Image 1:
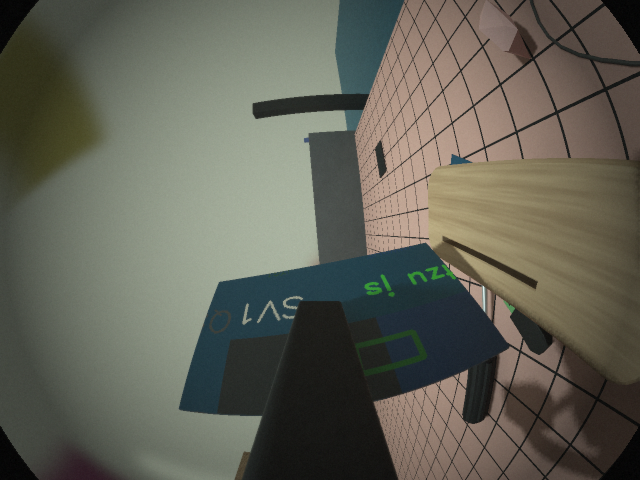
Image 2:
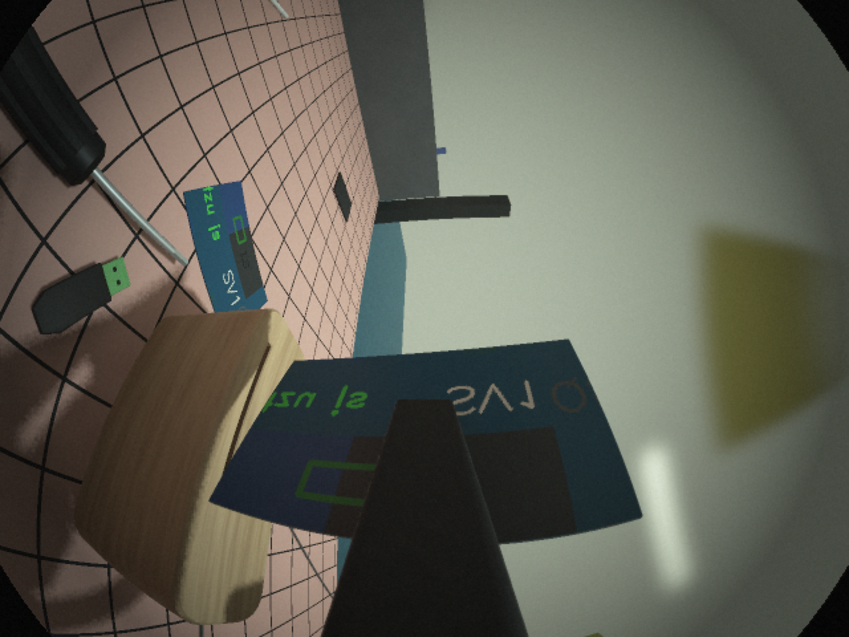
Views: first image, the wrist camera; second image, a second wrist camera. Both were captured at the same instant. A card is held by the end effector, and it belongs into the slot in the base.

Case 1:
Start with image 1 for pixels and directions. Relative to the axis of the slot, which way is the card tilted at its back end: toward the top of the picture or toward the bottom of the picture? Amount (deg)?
6° down

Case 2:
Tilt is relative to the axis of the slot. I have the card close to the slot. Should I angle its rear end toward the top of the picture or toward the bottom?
Top

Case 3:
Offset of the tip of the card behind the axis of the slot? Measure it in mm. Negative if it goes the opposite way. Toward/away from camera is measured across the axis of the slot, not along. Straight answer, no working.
-2.1

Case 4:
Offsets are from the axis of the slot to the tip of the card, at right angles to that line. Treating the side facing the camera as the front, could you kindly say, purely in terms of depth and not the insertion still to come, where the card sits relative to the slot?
In front of it

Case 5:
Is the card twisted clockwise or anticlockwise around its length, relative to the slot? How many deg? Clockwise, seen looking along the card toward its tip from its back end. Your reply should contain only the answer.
16° clockwise

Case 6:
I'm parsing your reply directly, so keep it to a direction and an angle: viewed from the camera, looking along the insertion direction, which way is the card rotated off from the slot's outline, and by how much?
clockwise 16°

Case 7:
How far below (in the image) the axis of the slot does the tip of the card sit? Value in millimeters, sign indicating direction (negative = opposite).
8.5
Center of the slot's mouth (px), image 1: (478, 256)
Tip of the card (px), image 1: (462, 284)
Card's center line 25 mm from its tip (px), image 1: (392, 305)
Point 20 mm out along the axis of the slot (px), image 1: (431, 263)
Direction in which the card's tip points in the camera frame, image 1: [0.98, -0.19, 0.00]
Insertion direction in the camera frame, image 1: [1.00, -0.09, 0.00]
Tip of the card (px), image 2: (255, 420)
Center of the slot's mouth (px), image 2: (245, 411)
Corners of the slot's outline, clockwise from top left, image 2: (269, 342), (272, 346), (223, 495), (218, 493)
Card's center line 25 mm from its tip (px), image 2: (334, 425)
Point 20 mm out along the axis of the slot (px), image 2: (299, 416)
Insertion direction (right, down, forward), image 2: [-1.00, 0.04, 0.07]
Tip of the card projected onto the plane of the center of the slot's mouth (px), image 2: (227, 416)
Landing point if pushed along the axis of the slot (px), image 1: (485, 279)

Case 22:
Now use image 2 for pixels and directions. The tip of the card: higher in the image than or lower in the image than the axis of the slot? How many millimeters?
2.2 mm lower

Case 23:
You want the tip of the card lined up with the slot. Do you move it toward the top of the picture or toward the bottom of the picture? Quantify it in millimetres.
2.2 mm up
